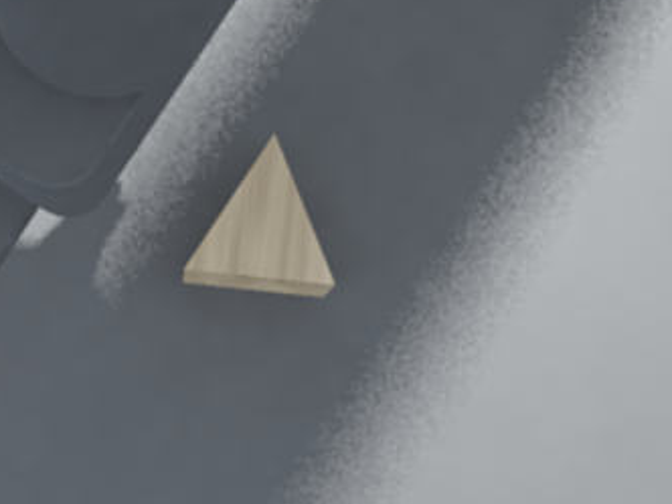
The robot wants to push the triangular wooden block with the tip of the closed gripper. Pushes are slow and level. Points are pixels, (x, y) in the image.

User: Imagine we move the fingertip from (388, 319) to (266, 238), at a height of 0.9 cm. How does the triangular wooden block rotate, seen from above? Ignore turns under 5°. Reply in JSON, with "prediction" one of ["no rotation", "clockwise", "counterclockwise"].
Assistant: {"prediction": "clockwise"}
